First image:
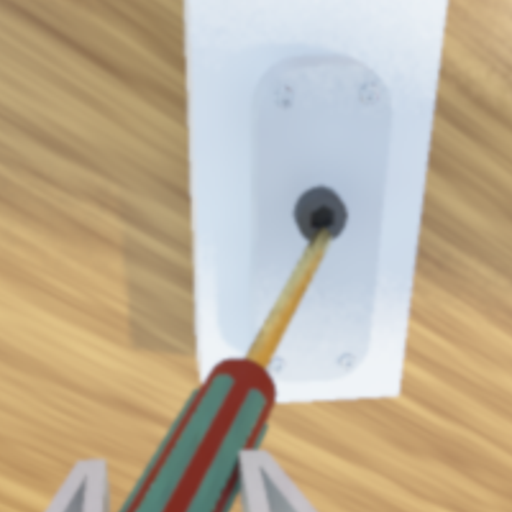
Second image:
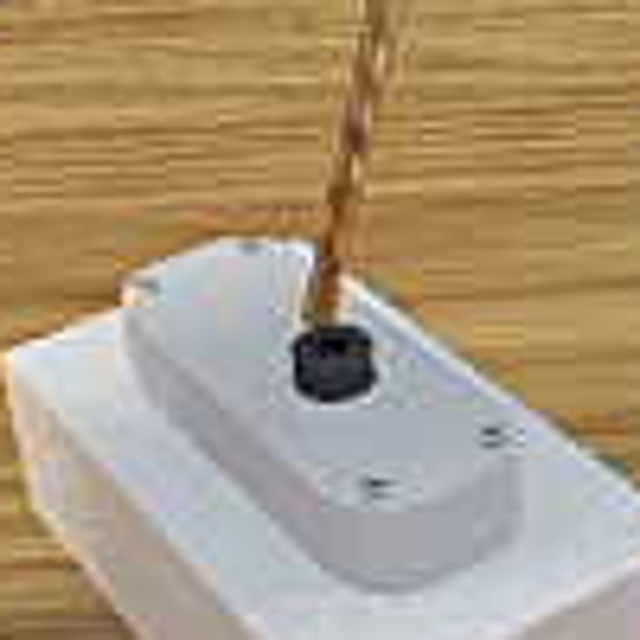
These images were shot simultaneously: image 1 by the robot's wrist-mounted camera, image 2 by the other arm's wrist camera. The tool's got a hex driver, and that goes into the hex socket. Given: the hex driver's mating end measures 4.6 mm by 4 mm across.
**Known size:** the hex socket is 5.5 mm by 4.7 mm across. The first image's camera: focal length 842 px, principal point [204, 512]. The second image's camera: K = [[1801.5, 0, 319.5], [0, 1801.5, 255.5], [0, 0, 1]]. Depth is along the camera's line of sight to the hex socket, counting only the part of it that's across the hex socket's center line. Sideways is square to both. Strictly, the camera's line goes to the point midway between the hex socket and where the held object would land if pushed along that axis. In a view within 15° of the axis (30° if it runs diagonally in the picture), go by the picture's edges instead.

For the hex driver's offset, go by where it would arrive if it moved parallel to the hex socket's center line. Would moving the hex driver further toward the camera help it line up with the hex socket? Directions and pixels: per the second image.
Yes

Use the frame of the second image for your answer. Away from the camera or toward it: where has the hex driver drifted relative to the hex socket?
Away from it

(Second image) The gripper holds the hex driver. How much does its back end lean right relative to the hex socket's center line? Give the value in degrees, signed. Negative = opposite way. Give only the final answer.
17

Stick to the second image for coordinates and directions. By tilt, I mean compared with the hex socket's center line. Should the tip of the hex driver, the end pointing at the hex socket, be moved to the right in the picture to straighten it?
Yes

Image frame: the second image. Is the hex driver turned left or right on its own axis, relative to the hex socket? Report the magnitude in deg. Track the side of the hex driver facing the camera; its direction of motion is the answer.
Unclear from this view: probably between 16° left and 14° right. I'd look again from closer, or from another side.

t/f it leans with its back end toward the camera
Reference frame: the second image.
false
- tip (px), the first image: [323, 237]
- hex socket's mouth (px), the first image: [322, 219]
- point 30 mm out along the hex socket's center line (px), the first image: [350, 269]
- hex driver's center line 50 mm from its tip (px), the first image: [264, 347]
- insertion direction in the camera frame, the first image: [-0.06, -0.60, 0.80]
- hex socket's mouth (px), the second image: [331, 344]
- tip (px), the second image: [316, 323]
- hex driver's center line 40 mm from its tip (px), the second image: [379, 31]
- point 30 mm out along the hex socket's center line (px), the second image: [311, 143]
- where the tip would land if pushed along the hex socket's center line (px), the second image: [317, 333]
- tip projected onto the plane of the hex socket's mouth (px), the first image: [321, 234]
